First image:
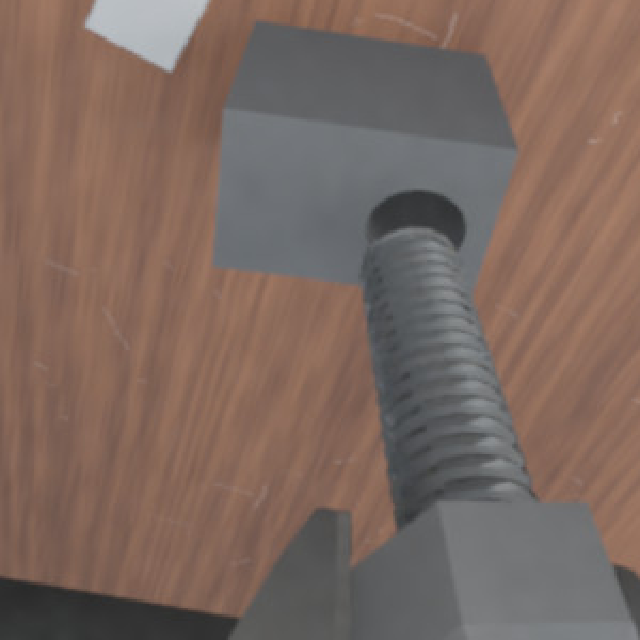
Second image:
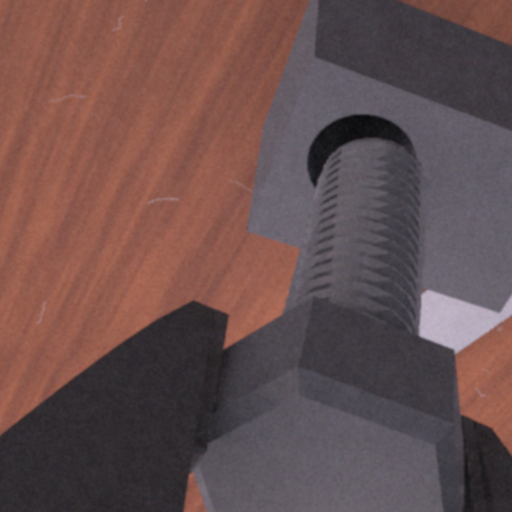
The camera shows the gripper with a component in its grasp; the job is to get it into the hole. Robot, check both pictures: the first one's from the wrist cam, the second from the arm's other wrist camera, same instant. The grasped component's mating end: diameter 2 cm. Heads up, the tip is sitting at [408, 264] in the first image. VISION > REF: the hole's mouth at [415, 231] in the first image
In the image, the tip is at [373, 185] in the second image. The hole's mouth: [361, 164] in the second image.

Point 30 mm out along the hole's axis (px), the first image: [426, 341]
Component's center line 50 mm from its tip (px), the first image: [465, 509]
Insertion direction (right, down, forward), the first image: [0.01, -0.51, 0.86]
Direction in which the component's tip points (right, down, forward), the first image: [-0.09, -0.52, 0.85]
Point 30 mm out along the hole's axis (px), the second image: [363, 257]
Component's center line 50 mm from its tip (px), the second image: [344, 365]
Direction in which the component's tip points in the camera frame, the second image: [0.12, -0.61, 0.78]
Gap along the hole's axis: 8.9 mm
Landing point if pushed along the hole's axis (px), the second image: [372, 160]
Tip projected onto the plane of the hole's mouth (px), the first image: [406, 235]
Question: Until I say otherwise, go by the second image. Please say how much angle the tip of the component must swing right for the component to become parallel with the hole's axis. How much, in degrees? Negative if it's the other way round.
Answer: -6
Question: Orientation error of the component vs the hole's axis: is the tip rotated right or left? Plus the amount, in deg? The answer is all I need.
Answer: Right, 6 degrees
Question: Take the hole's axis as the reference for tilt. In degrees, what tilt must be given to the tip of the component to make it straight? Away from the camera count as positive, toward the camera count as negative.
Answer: -2°
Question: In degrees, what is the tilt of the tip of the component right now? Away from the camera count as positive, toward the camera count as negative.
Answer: +2°
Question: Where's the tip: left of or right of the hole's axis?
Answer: Right
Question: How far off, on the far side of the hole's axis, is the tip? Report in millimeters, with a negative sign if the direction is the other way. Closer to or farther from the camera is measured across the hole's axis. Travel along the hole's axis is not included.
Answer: -0.7
